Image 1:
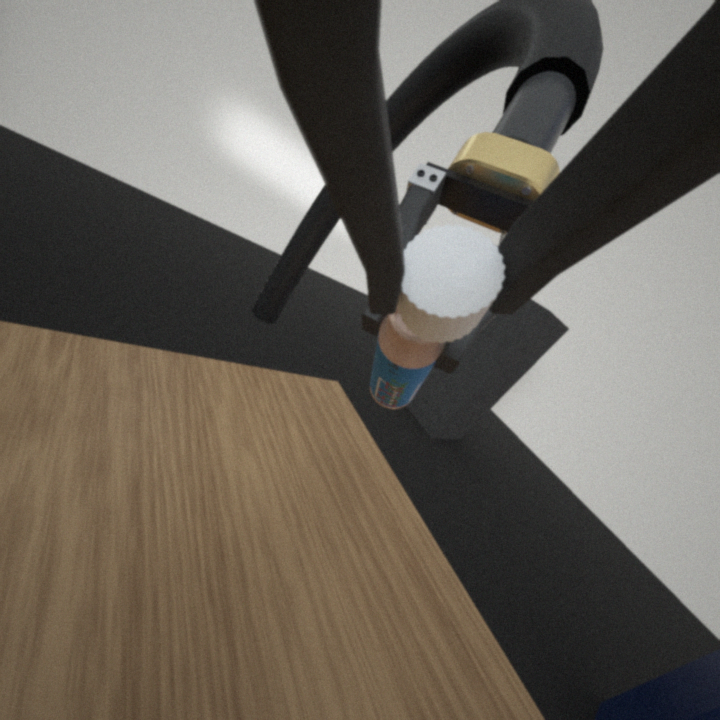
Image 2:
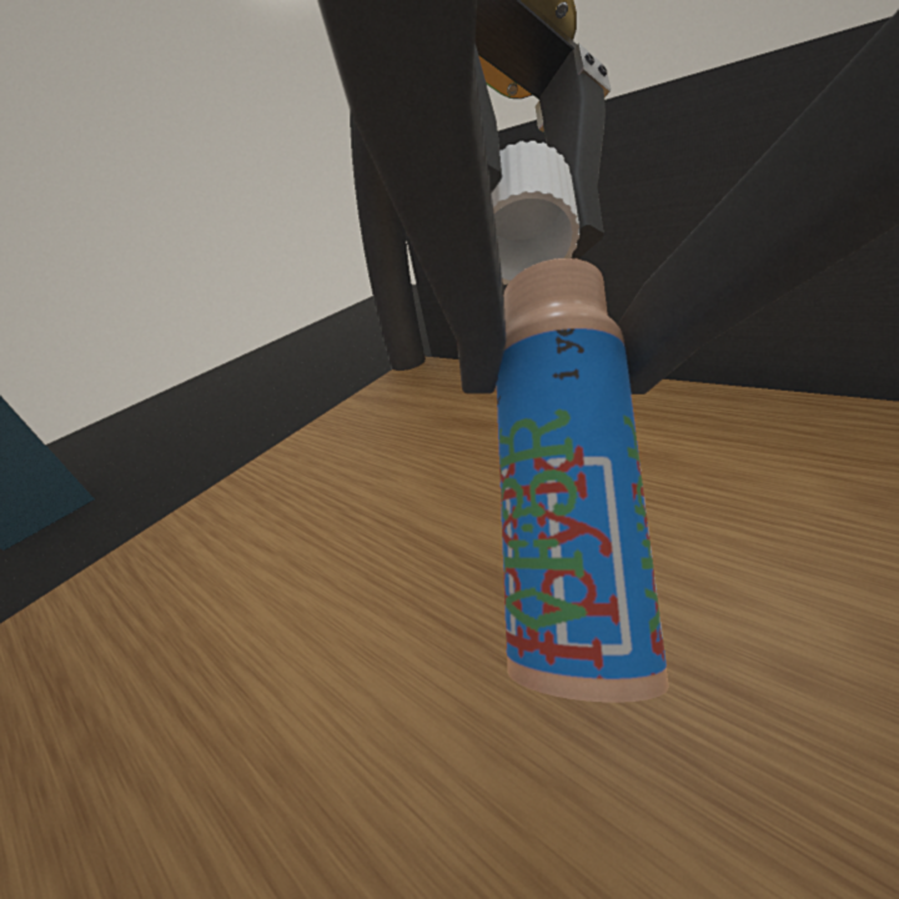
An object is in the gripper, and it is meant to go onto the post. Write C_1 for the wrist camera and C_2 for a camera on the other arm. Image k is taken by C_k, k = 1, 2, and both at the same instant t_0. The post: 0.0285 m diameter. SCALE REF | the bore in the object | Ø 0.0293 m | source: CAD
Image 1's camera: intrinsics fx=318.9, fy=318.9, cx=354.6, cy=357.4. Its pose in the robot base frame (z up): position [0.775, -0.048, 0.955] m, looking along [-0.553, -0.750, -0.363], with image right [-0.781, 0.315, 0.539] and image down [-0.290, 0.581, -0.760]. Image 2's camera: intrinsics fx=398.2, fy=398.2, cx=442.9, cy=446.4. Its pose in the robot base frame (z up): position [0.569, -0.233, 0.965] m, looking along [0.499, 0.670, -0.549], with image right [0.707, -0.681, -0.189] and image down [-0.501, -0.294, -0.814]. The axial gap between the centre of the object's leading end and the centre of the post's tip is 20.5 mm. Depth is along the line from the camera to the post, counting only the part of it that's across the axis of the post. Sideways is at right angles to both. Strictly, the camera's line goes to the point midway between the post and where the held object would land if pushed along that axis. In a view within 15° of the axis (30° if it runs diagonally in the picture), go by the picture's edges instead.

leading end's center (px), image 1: [439, 302]
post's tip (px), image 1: [419, 315]
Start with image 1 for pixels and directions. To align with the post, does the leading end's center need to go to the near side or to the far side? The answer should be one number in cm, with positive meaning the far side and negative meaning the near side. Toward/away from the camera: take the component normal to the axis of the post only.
0.45
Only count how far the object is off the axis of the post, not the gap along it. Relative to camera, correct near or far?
Far
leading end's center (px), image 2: [524, 243]
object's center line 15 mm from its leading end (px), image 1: [445, 285]
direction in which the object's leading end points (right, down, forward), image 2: [-0.05, 0.89, -0.45]
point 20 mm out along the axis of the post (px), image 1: [429, 289]
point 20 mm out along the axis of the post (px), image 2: [547, 235]
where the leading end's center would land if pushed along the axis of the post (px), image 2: [528, 299]
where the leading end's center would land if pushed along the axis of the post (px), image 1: [428, 327]
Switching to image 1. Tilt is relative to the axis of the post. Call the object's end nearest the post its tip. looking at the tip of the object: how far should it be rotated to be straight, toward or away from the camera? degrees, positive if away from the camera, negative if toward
-11°
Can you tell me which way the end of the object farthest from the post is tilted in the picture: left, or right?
Left
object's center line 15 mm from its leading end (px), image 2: [522, 214]
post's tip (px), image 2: [551, 291]
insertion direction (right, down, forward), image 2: [0.00, 0.97, -0.26]
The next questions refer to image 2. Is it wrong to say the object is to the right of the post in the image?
Yes
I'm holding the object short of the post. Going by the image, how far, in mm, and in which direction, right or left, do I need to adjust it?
7.1 mm, right
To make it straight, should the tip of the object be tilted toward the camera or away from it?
The tip should be tilted 12° away from the camera.
